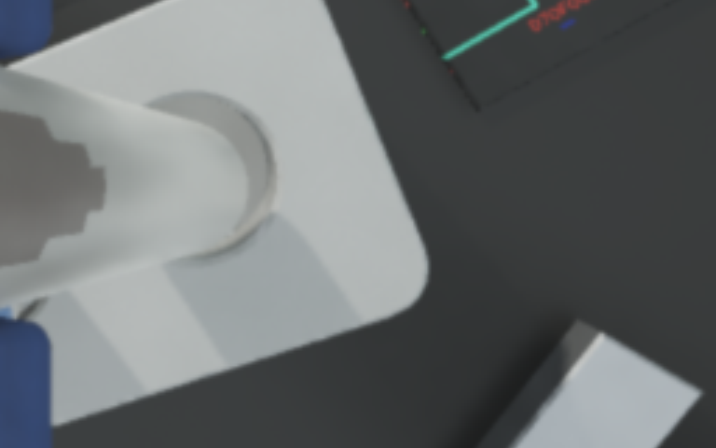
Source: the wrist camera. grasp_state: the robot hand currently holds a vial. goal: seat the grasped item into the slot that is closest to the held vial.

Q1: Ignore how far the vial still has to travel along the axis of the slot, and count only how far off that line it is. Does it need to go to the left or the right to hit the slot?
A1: right

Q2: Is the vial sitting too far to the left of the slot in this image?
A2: Yes

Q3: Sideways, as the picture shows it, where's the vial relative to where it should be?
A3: Too far left

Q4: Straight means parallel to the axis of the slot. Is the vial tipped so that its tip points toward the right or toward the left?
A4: Its tip points toward the right.

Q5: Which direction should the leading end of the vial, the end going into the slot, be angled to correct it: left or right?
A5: left

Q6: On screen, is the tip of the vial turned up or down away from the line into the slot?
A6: down
